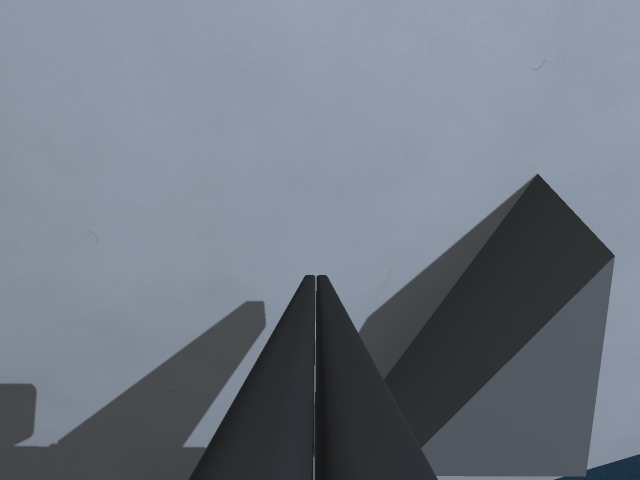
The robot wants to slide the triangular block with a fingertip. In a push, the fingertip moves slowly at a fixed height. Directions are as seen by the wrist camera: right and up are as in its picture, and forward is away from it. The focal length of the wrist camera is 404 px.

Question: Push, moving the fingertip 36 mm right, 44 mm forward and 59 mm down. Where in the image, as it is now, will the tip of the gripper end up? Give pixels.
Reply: [406, 423]

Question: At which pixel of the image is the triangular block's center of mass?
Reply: [496, 374]

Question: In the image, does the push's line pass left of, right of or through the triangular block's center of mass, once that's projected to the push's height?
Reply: Left of it

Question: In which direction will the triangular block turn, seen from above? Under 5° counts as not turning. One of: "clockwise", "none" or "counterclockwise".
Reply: counterclockwise

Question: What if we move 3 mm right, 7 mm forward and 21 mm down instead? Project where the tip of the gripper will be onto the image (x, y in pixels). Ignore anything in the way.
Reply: [325, 354]

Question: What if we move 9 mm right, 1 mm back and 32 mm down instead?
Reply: [345, 399]

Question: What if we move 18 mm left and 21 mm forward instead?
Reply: [264, 282]
